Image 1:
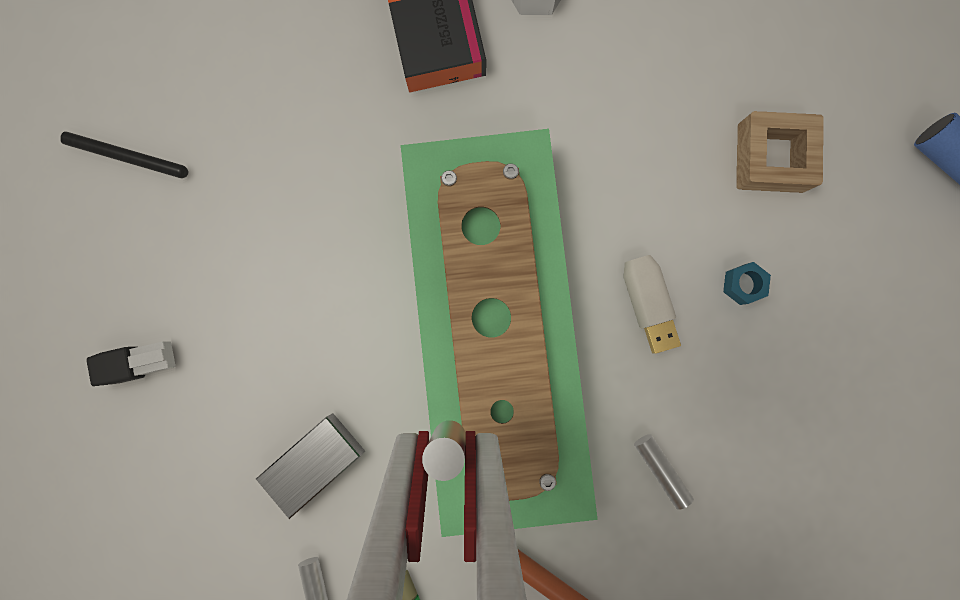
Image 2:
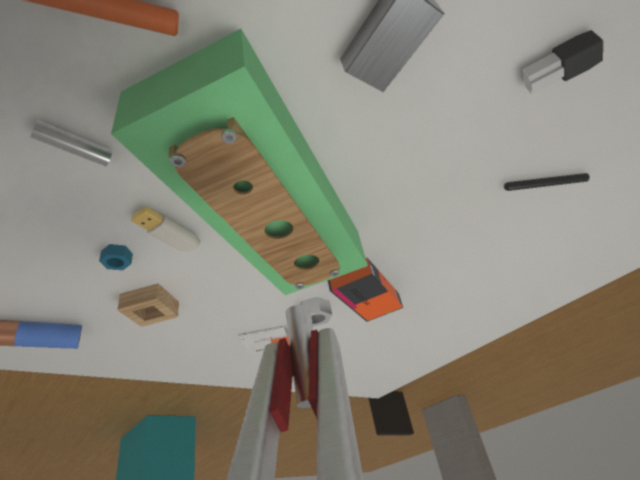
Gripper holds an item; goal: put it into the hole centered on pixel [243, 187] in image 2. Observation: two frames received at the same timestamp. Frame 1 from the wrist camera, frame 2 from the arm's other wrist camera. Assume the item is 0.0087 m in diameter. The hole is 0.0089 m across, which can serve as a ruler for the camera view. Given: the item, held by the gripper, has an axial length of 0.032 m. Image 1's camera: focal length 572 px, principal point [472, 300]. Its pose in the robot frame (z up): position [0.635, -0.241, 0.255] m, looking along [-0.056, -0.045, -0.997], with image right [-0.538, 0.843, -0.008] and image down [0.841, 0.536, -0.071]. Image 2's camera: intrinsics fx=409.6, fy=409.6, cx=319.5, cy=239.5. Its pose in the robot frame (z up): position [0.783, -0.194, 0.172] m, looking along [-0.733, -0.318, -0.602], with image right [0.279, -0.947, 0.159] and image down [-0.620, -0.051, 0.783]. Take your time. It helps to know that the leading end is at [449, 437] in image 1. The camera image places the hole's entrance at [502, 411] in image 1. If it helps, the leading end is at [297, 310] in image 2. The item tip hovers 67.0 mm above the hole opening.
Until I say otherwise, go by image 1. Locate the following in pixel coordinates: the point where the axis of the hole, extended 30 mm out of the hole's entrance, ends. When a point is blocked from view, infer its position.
[506, 423]
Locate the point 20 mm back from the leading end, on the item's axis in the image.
[446, 449]
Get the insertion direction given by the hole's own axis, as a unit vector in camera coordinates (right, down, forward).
[0.01, 0.07, 1.00]
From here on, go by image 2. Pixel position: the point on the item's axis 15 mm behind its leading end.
[303, 351]
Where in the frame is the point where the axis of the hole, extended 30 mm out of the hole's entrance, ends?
[246, 239]
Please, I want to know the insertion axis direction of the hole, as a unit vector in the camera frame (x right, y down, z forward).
[-0.16, -0.78, 0.60]
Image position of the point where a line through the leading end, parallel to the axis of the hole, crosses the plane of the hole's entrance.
[278, 178]
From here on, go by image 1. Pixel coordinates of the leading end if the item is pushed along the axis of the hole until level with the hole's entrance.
[458, 407]
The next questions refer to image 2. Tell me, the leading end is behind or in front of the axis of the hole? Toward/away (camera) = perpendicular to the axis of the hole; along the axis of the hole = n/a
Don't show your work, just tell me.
In front
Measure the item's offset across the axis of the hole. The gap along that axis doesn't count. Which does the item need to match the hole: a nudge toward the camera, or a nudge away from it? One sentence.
It needs a nudge away from the camera.
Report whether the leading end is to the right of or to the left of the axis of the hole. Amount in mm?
16.3 mm right
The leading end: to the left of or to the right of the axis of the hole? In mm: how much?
16.3 mm right
